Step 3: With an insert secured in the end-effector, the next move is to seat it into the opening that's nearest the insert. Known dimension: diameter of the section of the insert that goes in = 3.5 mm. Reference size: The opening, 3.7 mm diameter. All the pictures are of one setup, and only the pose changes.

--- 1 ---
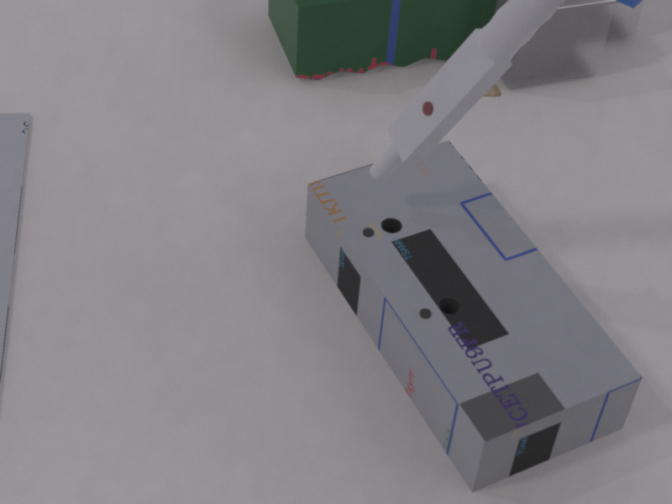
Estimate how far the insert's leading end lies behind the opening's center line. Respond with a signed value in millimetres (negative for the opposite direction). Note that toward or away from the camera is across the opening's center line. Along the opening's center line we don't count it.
4
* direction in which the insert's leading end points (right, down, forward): [-0.50, 0.53, 0.68]
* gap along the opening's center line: 9 mm

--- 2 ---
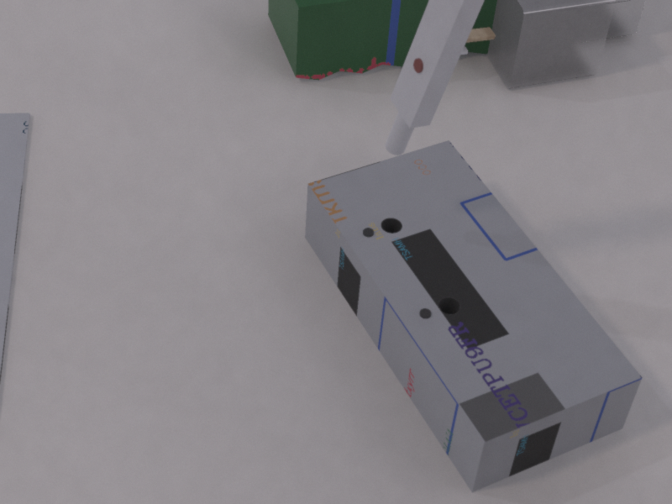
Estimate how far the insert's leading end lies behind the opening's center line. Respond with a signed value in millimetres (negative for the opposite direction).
1
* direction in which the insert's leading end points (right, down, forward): [-0.26, 0.64, 0.72]
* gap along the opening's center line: 18 mm
